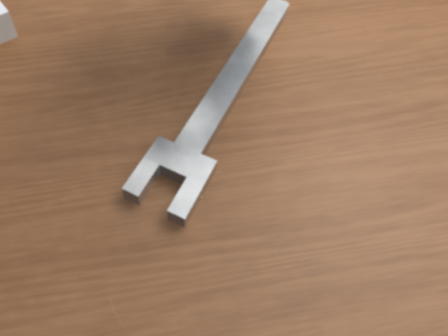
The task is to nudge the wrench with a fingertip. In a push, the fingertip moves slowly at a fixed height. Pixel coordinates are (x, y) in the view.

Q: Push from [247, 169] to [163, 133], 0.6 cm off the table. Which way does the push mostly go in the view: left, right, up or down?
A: left

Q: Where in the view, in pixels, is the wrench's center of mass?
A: [224, 93]

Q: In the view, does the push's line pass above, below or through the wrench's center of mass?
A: Below it

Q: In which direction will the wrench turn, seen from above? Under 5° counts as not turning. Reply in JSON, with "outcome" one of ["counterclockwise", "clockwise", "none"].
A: {"outcome": "clockwise"}
